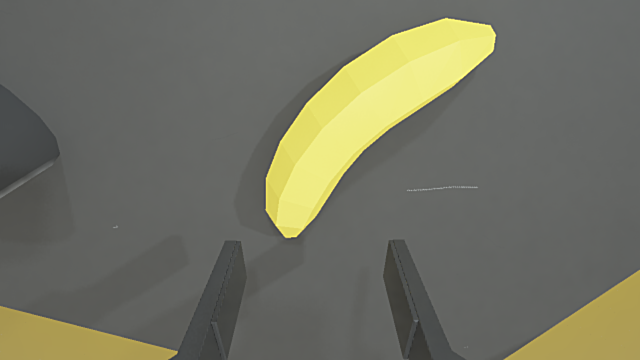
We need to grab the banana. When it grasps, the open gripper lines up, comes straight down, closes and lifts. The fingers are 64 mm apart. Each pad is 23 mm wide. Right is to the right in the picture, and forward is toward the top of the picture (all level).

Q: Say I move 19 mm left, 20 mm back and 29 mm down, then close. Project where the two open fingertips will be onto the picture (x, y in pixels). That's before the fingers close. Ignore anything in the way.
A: (224, 247) and (337, 247)

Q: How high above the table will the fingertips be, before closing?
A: 16 mm

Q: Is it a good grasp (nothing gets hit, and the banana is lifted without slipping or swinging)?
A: No
